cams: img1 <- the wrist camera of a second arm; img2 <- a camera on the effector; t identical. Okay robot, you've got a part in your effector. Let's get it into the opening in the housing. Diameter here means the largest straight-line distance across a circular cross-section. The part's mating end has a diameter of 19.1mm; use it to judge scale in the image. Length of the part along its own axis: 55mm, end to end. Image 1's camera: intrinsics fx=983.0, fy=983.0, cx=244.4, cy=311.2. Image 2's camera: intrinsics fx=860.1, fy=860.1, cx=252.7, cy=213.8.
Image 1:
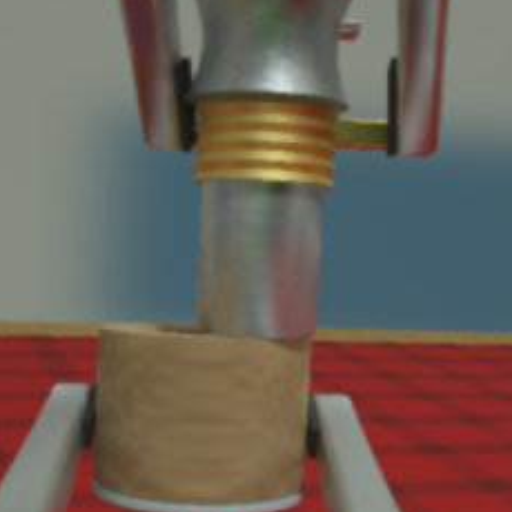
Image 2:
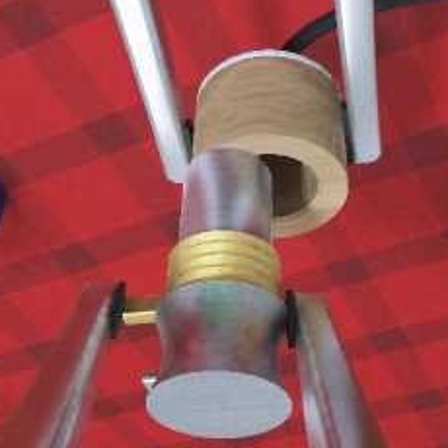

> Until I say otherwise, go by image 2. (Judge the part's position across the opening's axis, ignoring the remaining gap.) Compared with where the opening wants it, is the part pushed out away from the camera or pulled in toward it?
Pulled in
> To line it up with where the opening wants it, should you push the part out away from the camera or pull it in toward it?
Push out
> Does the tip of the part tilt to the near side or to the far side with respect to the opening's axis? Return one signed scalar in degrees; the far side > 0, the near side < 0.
0
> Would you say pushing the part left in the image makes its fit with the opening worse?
Yes
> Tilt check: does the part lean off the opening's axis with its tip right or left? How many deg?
0°
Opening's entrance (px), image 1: (205,330)
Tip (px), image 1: (256,333)
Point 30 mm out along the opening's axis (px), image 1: (214,148)
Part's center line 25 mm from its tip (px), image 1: (263,177)
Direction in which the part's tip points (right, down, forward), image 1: [-0.05, 1.00, 0.04]
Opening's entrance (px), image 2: (269,190)
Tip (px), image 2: (228,177)
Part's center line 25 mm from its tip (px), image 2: (224,270)
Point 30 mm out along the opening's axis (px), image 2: (269,303)
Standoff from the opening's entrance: 0.1 mm
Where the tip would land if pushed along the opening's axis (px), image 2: (228,176)
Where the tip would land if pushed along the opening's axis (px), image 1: (256,334)
